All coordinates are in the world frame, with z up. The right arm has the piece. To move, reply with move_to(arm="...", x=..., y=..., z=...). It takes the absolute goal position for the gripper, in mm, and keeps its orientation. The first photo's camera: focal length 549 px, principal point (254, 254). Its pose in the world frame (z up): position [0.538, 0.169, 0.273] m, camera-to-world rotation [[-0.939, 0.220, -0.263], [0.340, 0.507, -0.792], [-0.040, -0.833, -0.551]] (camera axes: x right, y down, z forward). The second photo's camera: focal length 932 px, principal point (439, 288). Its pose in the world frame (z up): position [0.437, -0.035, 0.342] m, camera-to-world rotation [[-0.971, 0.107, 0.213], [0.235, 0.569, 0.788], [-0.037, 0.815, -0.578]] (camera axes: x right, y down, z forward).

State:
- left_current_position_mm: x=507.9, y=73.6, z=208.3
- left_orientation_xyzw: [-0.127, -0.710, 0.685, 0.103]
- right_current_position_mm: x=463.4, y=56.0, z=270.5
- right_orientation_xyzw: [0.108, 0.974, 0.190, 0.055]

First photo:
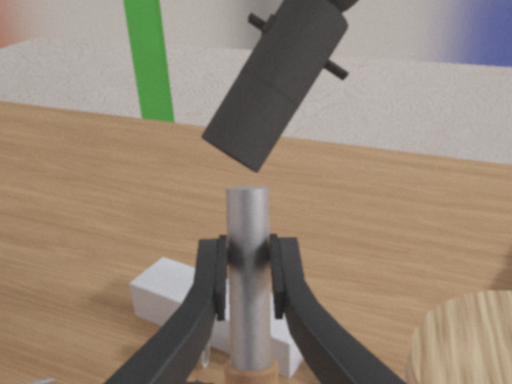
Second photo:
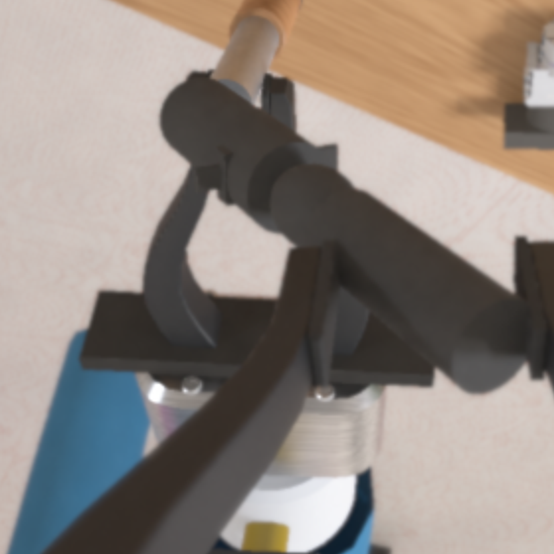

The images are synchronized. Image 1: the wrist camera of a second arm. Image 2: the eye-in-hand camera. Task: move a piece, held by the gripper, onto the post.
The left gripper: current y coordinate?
73.6 mm
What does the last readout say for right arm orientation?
[0.108, 0.974, 0.190, 0.055]
